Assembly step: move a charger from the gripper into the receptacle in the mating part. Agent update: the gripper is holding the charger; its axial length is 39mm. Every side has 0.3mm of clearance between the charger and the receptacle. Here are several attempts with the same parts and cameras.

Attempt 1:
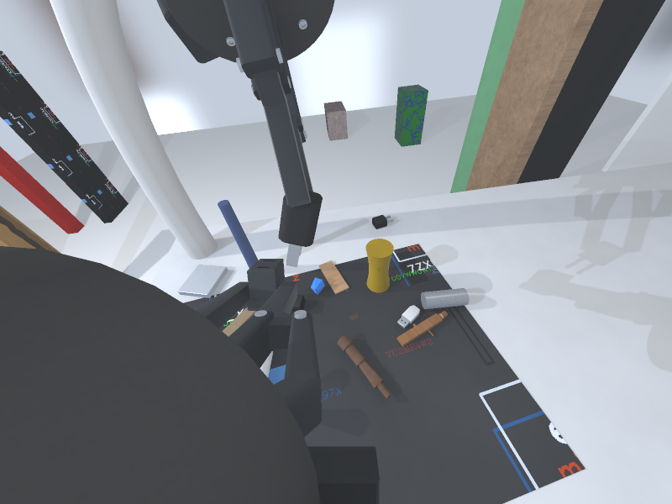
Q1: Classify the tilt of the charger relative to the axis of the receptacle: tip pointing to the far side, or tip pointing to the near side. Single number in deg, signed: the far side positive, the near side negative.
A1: 18

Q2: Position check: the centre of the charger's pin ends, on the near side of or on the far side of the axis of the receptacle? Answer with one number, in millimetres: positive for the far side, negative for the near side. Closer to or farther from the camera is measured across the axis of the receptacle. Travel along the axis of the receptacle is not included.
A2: -4.7

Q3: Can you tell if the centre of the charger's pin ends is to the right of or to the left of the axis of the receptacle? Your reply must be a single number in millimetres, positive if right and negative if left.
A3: 15.5

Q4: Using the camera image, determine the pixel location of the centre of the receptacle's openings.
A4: (266, 263)

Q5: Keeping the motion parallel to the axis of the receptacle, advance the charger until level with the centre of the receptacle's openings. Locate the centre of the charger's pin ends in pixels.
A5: (293, 264)

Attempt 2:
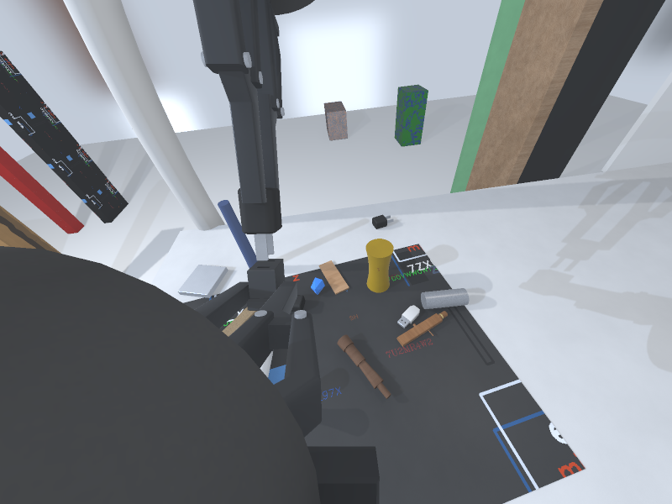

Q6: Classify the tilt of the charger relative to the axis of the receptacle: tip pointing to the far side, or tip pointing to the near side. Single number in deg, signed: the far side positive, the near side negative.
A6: 0

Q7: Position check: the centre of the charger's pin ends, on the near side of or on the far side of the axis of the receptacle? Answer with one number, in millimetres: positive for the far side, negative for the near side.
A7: 0.0

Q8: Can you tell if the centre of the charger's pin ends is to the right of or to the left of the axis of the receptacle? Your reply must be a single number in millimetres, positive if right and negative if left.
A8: 0.0

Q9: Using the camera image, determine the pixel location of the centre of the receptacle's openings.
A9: (266, 263)

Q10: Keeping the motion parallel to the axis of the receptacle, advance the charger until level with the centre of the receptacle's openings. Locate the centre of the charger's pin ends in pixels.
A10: (266, 263)

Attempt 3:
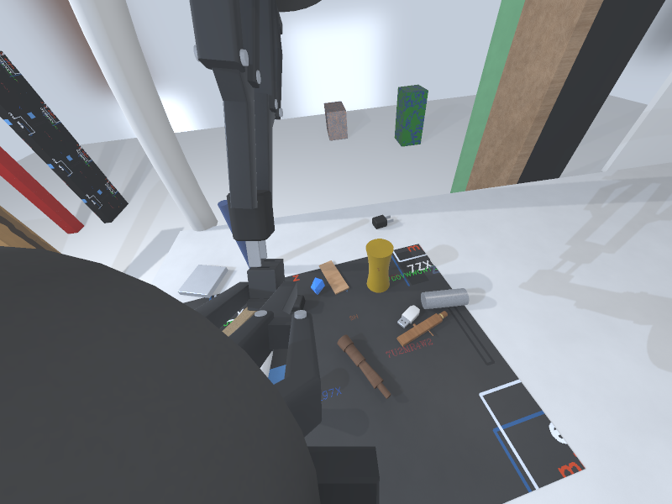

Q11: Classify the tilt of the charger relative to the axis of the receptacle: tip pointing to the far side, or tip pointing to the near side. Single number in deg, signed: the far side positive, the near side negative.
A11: 5

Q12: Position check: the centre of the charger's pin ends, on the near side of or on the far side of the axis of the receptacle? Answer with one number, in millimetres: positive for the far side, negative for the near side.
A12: -3.0

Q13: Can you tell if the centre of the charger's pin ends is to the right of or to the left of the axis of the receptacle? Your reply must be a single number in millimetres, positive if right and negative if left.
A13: -4.2

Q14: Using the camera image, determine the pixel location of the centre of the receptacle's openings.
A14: (266, 263)

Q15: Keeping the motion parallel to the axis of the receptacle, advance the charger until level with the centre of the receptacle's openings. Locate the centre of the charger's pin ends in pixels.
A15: (259, 266)

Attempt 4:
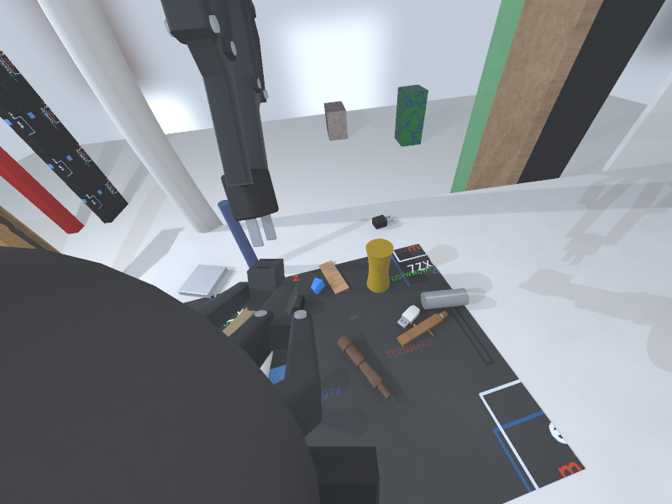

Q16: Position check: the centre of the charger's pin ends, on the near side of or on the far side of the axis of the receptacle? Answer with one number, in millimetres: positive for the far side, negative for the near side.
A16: -1.6

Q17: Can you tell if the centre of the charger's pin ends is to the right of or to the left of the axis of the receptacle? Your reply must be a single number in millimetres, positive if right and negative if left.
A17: 0.6

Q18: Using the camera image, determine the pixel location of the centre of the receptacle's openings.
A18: (266, 263)

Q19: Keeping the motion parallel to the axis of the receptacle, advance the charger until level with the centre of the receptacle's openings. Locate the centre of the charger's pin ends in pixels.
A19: (267, 264)

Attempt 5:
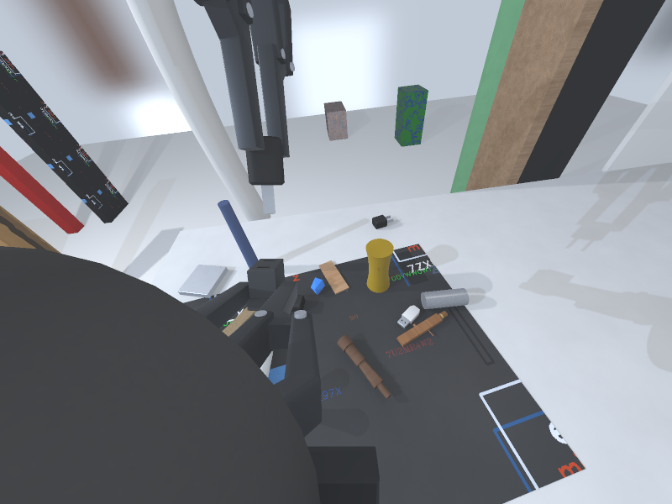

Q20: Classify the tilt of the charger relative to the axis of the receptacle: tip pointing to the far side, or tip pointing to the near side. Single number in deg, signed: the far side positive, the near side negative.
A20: 0

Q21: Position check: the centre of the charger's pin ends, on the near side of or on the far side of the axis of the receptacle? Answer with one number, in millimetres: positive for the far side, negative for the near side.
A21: 4.3

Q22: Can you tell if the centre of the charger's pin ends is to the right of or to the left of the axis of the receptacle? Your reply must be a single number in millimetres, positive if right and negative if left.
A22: 4.3

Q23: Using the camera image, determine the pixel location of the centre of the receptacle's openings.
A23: (266, 263)

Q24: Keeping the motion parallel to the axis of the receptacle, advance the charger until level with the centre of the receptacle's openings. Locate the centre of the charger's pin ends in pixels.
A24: (273, 261)

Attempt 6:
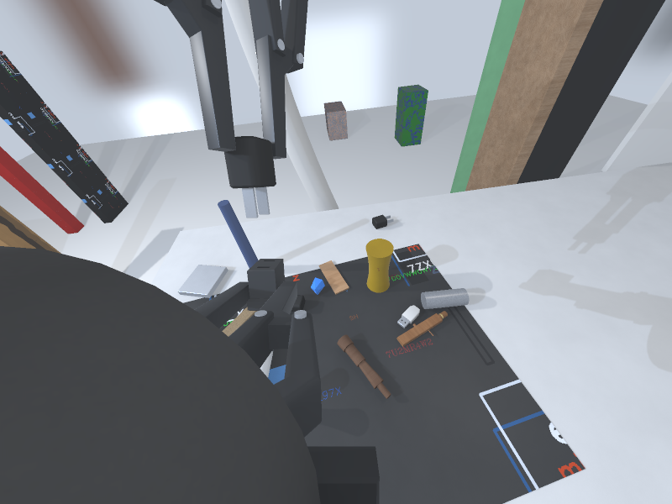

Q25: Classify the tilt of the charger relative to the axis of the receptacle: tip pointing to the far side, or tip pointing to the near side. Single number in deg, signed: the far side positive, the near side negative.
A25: 2

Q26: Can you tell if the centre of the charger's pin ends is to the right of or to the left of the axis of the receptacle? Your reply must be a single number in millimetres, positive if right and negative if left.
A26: -1.8

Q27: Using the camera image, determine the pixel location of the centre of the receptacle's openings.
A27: (266, 263)

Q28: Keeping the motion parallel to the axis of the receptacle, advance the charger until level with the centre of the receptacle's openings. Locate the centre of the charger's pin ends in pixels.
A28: (263, 264)

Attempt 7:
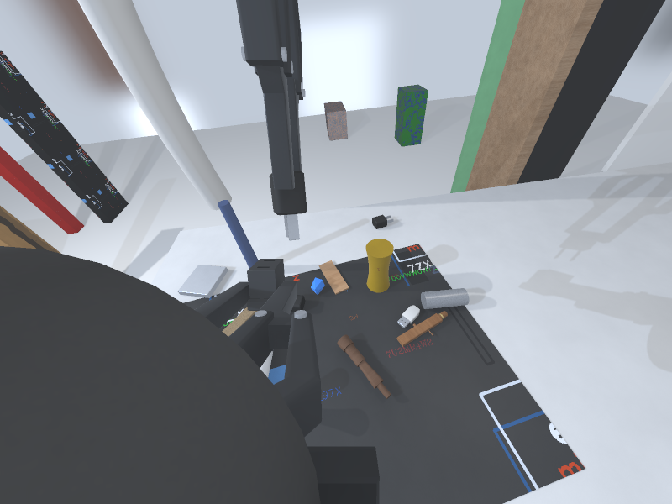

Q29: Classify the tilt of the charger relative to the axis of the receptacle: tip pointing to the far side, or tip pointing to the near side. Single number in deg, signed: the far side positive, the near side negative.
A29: -1

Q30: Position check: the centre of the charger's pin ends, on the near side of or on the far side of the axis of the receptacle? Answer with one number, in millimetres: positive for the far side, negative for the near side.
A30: 8.9

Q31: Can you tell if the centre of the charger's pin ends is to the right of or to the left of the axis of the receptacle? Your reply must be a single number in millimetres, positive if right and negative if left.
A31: 16.6

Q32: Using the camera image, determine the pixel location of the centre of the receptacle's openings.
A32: (266, 263)

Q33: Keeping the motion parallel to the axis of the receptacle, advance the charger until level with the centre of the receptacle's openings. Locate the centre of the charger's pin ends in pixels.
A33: (293, 257)

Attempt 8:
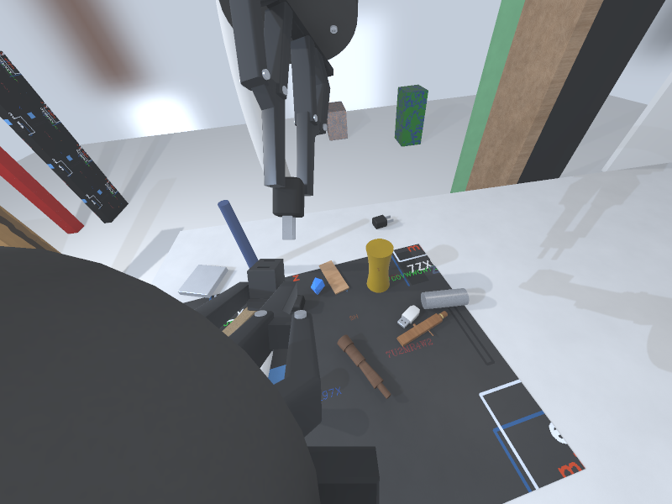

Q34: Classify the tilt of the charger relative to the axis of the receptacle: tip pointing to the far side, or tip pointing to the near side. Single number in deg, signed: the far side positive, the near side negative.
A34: -10

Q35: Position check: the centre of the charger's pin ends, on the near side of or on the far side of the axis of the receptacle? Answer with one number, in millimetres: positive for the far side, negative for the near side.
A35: 20.5

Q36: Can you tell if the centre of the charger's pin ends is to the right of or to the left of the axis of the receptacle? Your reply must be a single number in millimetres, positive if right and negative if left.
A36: 14.9

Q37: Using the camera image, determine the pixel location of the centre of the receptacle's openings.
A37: (266, 263)

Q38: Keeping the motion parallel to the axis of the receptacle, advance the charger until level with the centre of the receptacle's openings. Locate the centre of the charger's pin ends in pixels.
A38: (290, 253)
